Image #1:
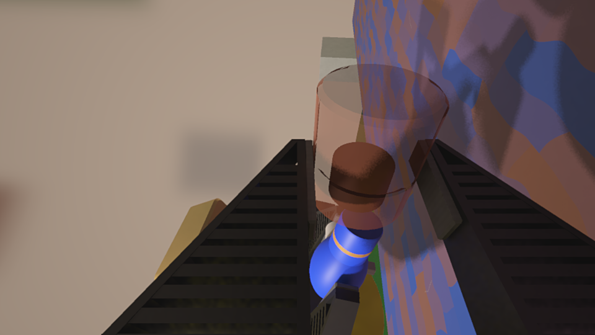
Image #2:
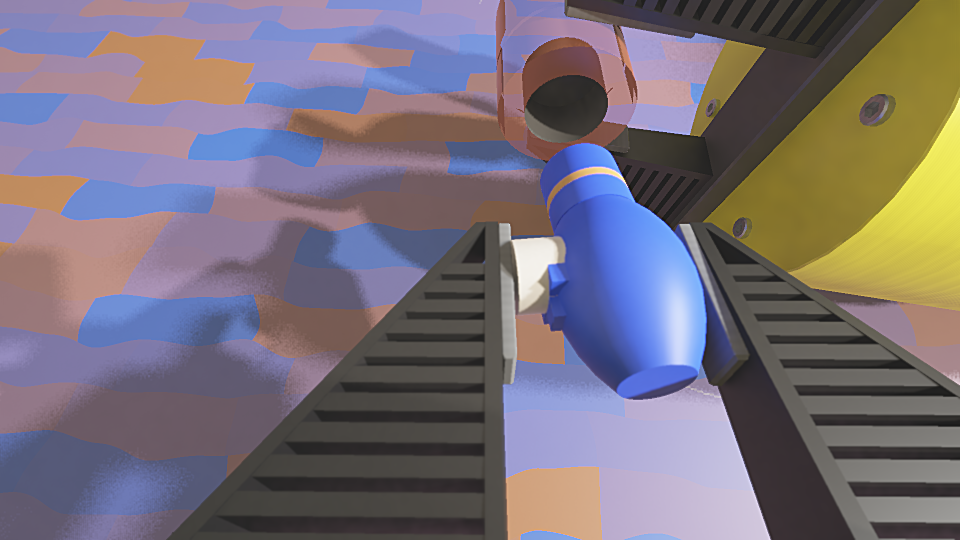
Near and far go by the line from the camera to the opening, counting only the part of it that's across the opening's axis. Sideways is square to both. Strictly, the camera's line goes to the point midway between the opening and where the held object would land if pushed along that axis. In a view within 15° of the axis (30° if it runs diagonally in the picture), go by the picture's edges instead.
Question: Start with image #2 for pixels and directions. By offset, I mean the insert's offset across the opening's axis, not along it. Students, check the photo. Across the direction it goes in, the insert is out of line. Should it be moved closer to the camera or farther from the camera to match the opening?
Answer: Closer
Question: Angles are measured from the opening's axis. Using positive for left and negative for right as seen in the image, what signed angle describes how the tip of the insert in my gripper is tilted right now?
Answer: 8°
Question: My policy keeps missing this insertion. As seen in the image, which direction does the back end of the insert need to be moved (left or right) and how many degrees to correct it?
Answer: Left, 8 degrees
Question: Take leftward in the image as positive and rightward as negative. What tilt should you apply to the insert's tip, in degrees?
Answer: -8°
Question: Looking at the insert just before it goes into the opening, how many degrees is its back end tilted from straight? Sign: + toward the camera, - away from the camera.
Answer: +8°
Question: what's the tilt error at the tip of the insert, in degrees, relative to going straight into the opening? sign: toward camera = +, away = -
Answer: -8°
